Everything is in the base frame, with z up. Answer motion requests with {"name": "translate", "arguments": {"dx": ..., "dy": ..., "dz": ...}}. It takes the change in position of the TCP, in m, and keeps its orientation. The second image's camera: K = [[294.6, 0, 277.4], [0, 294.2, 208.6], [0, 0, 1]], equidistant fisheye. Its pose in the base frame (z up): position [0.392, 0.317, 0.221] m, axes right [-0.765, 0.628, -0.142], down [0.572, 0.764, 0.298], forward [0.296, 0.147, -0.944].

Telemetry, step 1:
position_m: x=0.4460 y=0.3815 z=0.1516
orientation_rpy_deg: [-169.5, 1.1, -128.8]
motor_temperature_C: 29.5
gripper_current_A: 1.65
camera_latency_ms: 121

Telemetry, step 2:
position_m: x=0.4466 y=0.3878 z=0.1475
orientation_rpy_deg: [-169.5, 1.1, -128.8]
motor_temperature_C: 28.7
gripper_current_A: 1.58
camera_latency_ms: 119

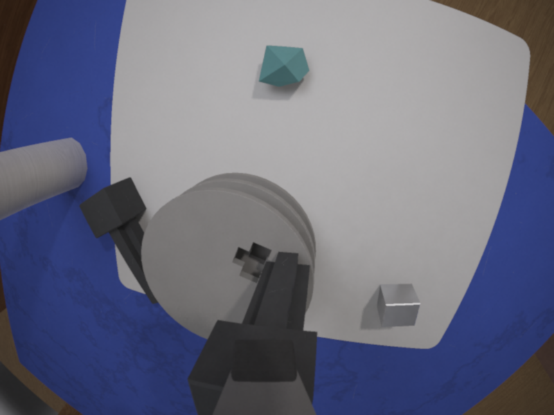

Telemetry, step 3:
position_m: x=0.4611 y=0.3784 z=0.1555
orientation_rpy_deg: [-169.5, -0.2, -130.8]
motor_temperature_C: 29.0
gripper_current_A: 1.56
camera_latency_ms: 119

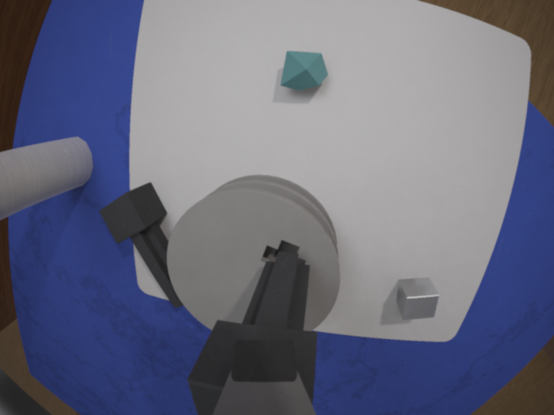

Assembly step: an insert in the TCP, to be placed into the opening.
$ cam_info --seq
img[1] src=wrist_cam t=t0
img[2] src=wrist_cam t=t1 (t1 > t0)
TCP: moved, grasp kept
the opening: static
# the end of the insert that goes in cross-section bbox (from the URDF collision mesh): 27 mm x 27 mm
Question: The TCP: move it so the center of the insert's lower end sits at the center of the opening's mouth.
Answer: {"name": "translate", "arguments": {"dx": 0.0020, "dy": -0.0040, "dz": -0.0107}}

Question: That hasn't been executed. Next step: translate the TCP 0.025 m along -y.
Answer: {"name": "translate", "arguments": {"dx": 0.0000, "dy": -0.0250, "dz": 0.0000}}

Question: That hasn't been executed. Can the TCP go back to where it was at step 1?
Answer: {"name": "translate", "arguments": {"dx": -0.0151, "dy": 0.0031, "dz": -0.0039}}

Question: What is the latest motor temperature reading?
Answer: 29.0 C
